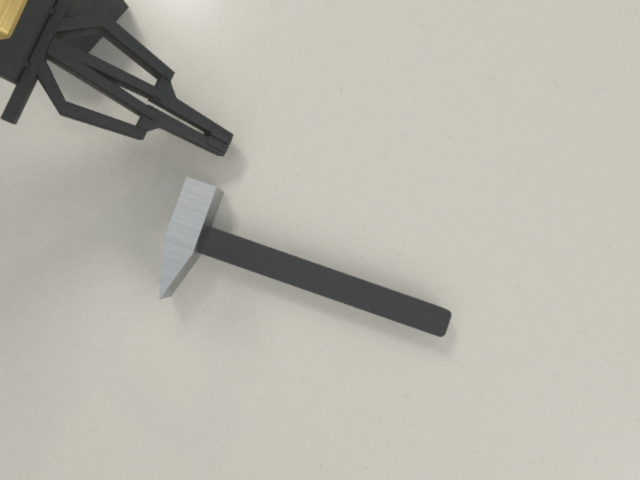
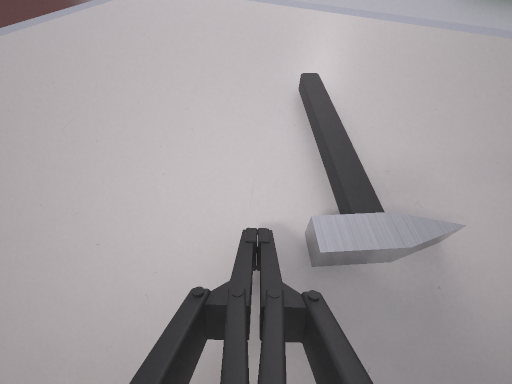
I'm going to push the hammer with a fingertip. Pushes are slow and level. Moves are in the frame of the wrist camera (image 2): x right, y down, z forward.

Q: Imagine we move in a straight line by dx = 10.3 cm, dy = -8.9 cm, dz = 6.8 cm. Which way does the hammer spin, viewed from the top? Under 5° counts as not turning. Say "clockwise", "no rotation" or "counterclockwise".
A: clockwise
